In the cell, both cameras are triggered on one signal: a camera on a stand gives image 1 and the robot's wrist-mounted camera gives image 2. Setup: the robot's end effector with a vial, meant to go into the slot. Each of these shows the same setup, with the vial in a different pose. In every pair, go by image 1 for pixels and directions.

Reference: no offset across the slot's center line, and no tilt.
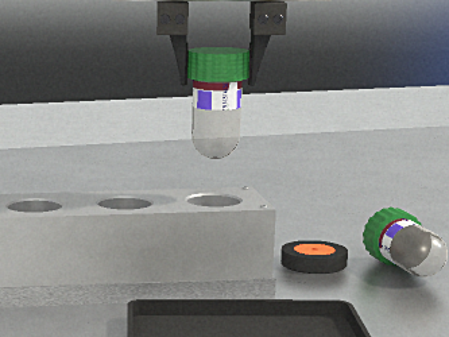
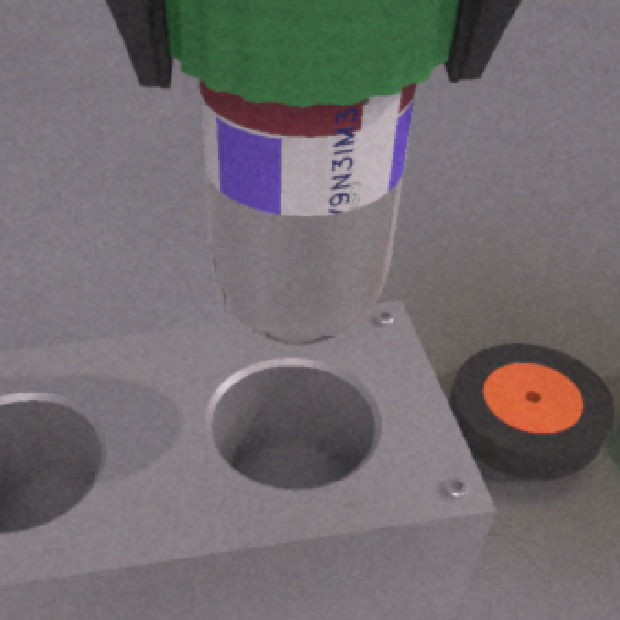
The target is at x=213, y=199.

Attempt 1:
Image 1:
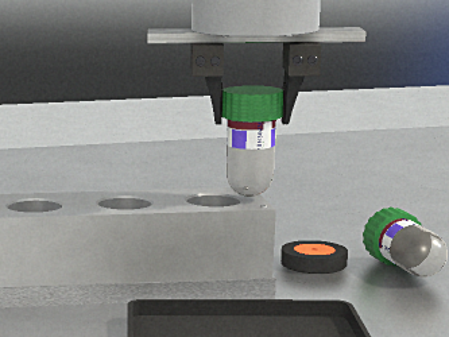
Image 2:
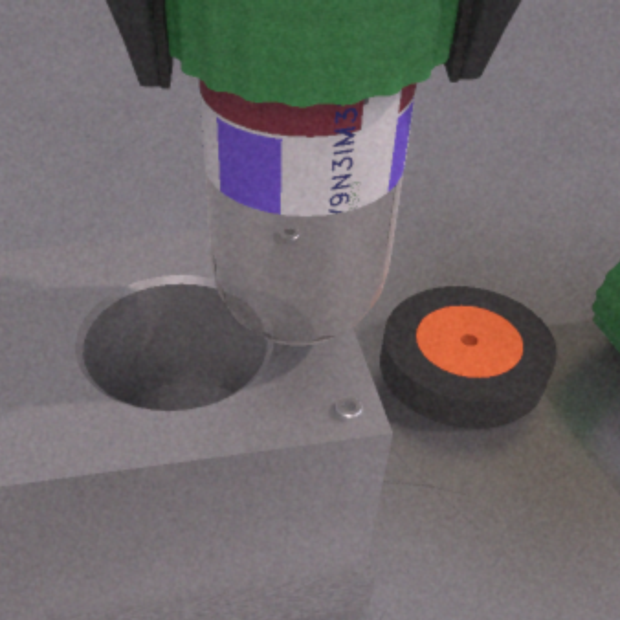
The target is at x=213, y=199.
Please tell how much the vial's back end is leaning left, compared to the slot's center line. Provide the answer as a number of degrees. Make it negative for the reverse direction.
1
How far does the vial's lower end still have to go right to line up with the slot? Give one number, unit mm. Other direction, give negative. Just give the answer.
-21

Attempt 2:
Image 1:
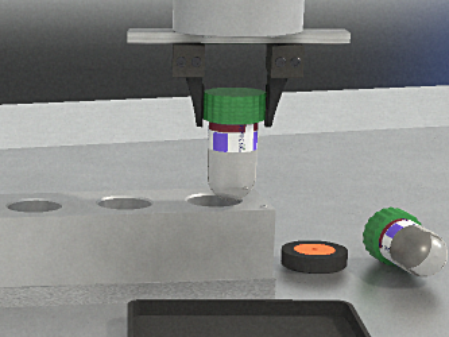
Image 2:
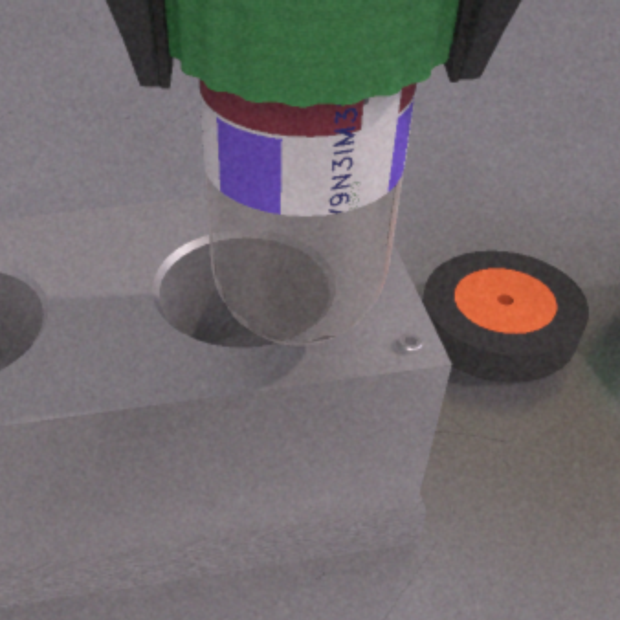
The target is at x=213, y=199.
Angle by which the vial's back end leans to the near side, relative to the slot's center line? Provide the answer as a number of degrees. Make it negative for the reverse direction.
0
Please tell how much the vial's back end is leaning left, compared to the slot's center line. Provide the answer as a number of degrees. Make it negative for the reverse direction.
0
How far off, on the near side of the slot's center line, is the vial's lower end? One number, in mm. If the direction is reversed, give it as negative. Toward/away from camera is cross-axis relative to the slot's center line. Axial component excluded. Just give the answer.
14
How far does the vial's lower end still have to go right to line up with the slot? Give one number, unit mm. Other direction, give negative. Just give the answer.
-10

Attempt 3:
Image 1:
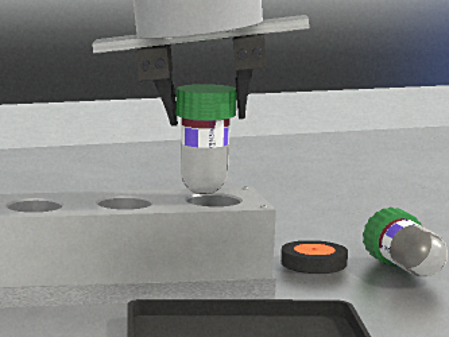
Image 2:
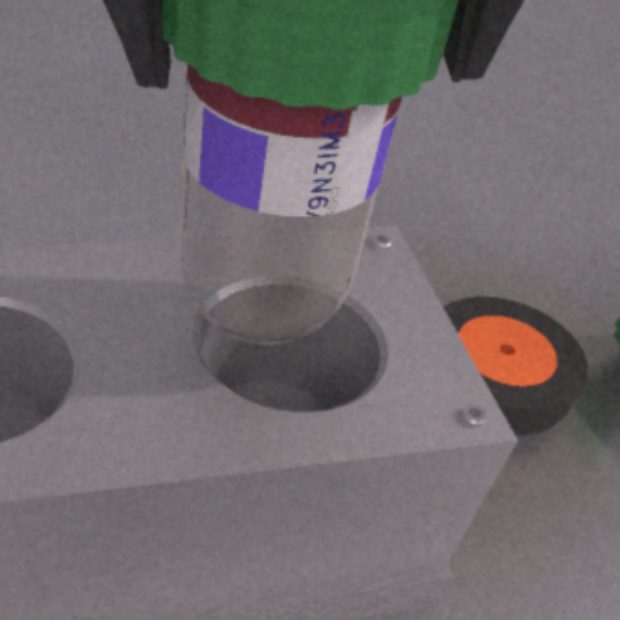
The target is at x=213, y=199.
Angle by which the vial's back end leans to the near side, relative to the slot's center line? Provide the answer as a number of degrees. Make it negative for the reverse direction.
0
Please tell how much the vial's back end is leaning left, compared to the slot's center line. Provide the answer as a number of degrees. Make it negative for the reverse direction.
0
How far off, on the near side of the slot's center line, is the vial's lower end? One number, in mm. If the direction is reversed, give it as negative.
0
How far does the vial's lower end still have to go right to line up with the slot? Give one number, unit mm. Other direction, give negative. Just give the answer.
6
